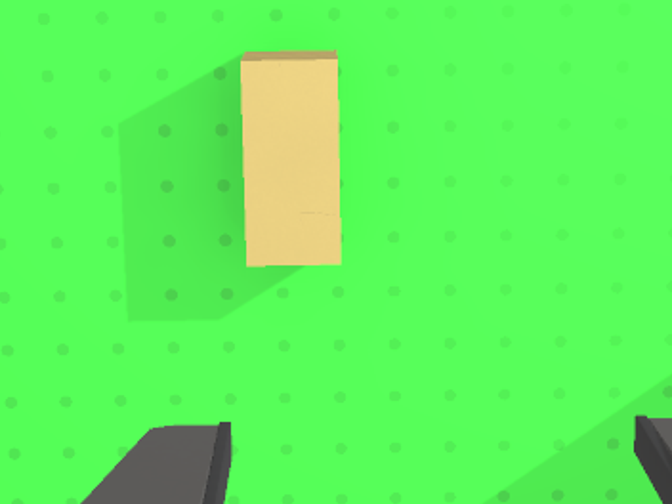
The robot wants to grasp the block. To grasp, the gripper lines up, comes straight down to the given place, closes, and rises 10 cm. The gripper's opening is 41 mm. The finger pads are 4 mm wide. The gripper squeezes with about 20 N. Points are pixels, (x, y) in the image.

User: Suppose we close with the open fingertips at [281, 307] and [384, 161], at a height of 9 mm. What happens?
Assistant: It slips out as the fingers close.
